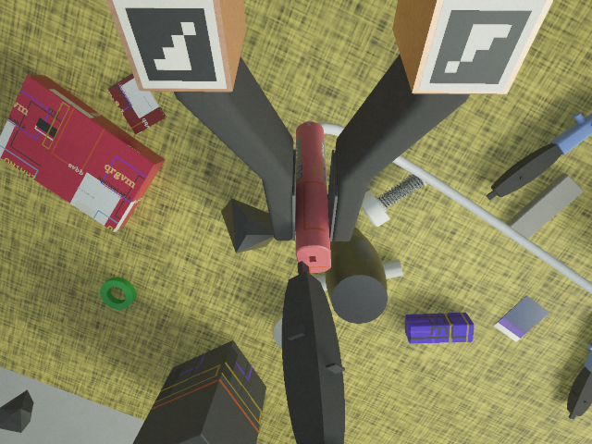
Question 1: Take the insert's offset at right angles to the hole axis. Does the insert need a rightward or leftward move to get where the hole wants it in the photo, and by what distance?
Rightward, 2.7 mm
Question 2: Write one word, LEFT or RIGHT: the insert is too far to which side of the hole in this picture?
LEFT
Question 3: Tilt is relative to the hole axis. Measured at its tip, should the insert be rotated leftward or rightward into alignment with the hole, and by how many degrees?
Rightward, 4°
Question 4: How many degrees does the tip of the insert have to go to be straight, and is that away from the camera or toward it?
12°, toward the camera
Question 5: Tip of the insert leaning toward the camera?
No
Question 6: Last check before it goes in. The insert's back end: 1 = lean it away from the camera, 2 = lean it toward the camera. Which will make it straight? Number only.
1
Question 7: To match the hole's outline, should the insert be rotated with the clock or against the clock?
with
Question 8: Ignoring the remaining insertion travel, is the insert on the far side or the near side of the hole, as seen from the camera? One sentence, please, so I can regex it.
It is on the far side.
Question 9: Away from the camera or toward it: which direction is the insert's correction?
Toward the camera.
